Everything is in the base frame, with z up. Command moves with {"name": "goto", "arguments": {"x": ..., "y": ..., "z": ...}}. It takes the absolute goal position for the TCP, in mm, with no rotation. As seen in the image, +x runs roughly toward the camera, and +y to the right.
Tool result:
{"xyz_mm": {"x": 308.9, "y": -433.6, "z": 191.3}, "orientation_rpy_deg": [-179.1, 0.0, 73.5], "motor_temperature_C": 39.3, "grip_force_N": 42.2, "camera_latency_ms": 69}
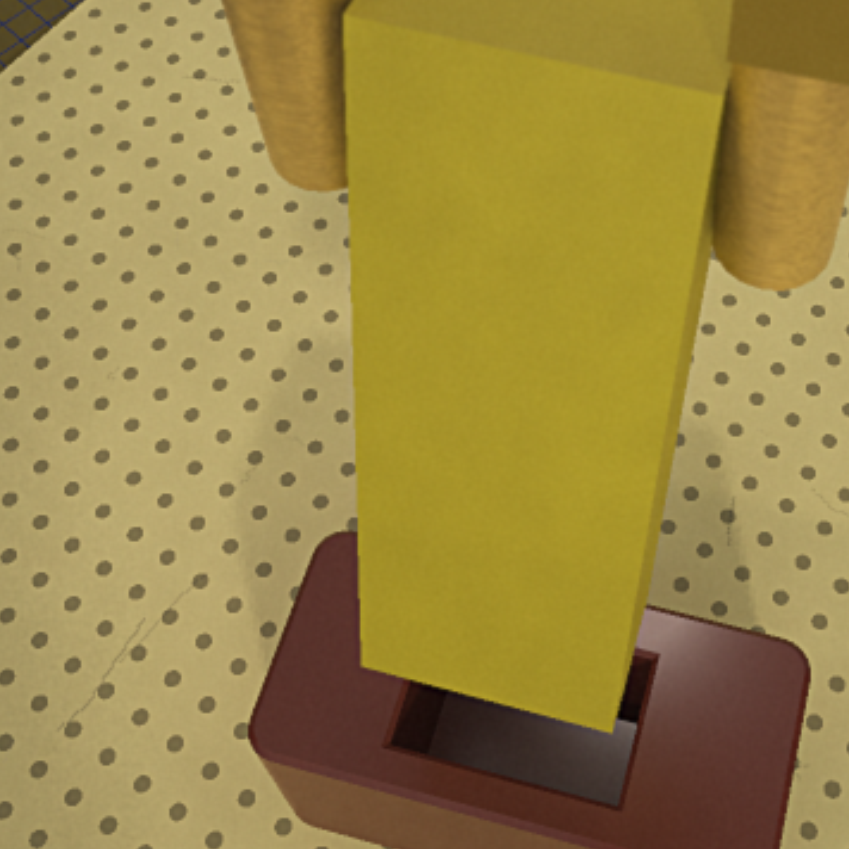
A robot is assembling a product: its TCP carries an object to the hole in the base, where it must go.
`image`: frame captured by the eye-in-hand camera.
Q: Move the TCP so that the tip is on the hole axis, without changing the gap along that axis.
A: {"name": "goto", "arguments": {"x": 309.2, "y": -432.5, "z": 191.3}}

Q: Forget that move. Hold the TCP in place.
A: {"name": "goto", "arguments": {"x": 308.9, "y": -433.6, "z": 191.3}}
